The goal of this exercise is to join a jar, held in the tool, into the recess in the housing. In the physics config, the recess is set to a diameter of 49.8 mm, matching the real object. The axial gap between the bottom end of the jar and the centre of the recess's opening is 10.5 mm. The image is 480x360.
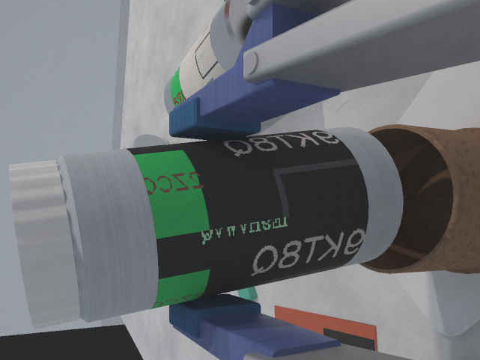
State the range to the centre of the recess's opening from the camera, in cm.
16.5 cm
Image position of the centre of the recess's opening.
(381, 199)
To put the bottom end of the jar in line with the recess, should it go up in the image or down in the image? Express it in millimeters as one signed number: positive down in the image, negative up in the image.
1.3
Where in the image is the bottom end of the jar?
(349, 195)
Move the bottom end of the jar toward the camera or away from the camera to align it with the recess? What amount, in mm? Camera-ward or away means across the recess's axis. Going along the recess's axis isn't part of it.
4.5 mm toward
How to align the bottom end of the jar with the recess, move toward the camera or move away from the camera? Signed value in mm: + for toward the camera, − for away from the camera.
4.5
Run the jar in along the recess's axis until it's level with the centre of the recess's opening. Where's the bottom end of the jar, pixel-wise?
(371, 195)
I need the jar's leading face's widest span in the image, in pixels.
124
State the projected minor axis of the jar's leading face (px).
91
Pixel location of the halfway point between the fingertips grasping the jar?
(200, 217)
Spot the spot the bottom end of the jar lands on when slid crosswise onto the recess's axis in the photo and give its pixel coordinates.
(359, 199)
